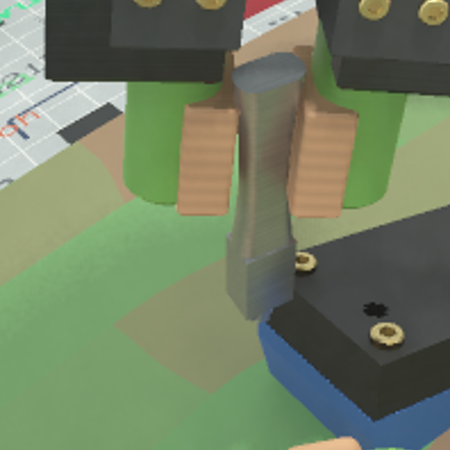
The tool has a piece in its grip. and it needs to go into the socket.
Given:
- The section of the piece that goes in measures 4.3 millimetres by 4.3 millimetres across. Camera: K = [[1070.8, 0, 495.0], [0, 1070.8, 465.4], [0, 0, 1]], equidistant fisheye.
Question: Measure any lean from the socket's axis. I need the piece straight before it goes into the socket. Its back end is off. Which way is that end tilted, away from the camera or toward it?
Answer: Toward the camera.

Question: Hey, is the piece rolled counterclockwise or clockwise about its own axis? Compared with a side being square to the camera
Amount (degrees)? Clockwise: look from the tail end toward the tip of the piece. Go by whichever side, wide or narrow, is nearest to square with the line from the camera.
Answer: Hard to tell from this view: probably between 23.0° counterclockwise and 64.0° counterclockwise. A closer look or another angle would help.

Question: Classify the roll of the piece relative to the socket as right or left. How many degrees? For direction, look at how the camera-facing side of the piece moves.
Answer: Unclear from this view: probably between 33.0° left and 8.0° right. I'd look again from closer, or from another side.

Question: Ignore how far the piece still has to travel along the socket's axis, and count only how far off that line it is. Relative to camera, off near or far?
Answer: Near

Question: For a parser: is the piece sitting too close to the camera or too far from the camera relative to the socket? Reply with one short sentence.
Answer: It is too close to the camera.

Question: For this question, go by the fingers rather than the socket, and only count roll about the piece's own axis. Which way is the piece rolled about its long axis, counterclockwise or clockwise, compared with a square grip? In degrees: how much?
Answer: Can't tell exactly from this view: probably between 2.0° clockwise and 39.0° counterclockwise. A closer look or another angle would help.

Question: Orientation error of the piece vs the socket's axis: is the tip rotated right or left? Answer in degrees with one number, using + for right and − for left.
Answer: -0.7
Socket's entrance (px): [375, 310]
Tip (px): [259, 313]
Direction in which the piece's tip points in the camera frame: [-0.20, 0.45, 0.87]
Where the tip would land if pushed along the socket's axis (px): [258, 331]
